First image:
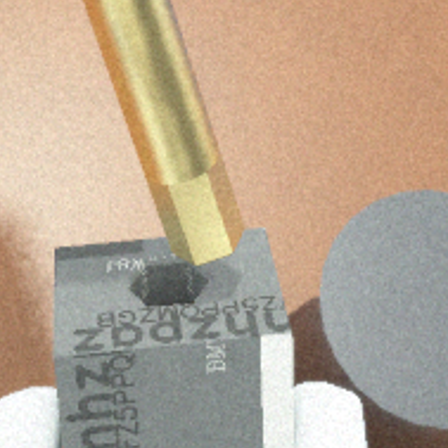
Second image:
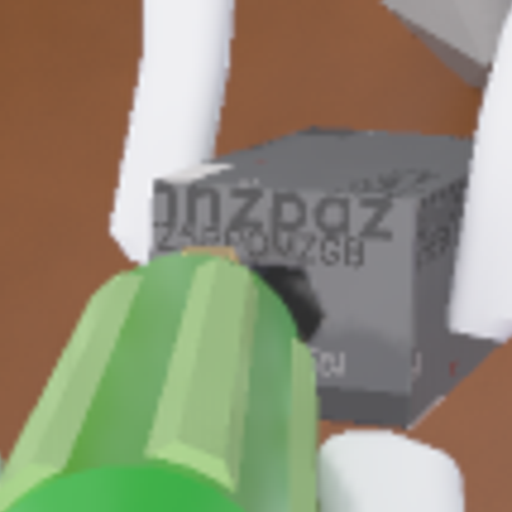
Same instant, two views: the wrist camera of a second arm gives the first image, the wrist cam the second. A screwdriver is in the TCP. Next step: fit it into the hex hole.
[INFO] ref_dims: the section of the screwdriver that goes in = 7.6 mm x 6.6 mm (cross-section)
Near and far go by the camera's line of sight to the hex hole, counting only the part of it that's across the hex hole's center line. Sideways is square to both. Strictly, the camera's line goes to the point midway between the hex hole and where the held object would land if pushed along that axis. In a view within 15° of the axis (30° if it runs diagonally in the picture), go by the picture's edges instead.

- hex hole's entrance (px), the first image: [168, 281]
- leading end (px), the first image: [210, 244]
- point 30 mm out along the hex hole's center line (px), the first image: [152, 12]
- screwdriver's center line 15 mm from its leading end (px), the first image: [167, 117]
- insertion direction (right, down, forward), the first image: [0.04, 0.93, 0.36]
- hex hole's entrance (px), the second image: [274, 312]
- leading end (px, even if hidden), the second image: [209, 288]
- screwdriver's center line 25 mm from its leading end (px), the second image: [198, 337]
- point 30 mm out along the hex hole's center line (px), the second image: [173, 370]
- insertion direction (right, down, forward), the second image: [0.26, 0.13, 0.96]
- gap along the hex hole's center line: 5.4 mm
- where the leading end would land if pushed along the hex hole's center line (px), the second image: [226, 279]
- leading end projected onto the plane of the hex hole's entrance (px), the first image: [212, 290]

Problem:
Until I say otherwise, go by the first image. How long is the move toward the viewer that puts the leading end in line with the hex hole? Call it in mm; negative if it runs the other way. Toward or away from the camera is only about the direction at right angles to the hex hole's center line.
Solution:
-2.0

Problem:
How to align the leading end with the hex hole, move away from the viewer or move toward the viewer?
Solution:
away

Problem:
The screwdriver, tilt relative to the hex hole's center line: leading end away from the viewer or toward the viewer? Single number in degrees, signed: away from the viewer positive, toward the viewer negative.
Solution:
1.1

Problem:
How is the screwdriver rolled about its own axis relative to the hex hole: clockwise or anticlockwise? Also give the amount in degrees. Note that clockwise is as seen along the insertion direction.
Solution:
3.9° anticlockwise

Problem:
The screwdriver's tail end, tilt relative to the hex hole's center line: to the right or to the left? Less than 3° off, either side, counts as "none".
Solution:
left

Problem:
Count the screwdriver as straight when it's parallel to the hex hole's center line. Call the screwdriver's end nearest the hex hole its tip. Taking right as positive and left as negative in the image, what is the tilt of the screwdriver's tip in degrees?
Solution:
13.6°

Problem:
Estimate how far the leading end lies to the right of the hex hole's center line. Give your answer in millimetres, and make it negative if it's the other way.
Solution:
4.4

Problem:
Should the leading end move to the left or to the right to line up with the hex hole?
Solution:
left
